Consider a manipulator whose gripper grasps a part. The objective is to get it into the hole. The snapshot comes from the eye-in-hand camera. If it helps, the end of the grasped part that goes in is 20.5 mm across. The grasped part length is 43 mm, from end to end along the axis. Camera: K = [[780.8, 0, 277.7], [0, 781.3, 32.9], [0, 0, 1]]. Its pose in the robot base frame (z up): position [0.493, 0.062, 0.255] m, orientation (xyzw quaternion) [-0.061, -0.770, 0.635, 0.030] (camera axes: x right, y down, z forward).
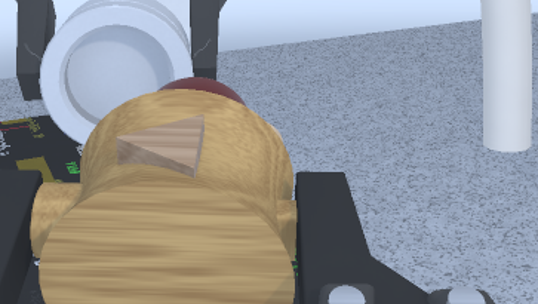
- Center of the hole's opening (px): (117, 80)
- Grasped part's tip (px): (198, 121)
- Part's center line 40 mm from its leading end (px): (169, 272)
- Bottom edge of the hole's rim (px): (119, 130)
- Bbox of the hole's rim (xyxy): [64, 29, 169, 130]
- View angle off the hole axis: 14.4 deg
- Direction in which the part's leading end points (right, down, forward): [0.01, -0.44, 0.90]
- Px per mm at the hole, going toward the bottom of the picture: 4.6
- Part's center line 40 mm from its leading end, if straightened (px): (207, 205)
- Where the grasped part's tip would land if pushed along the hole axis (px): (194, 93)
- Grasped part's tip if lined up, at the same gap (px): (109, 107)
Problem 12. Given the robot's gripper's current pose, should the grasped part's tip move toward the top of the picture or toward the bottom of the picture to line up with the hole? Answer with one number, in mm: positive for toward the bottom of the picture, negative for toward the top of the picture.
-3.3
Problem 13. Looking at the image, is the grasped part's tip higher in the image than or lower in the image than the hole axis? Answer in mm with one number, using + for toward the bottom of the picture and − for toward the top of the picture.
3.3
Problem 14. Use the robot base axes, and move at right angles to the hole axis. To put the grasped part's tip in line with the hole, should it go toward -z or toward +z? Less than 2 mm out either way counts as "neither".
+z
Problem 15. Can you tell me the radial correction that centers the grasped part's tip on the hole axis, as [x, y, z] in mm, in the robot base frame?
[16.2, 0.0, 3.9]
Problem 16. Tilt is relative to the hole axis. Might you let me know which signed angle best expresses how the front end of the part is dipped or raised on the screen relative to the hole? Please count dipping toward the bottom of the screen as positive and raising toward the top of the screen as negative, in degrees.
-15.5°
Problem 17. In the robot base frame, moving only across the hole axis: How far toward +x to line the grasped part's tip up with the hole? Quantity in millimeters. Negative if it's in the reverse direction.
16.2
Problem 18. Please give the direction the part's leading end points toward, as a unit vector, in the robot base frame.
[-0.15, -0.95, 0.26]
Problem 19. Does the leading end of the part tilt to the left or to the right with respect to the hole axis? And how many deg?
Right, 7.9 deg
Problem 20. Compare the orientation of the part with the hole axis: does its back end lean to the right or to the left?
Left
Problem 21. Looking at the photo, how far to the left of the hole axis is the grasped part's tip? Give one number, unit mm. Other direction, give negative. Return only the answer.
-16.3
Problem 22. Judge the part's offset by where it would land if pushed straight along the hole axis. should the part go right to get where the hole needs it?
no
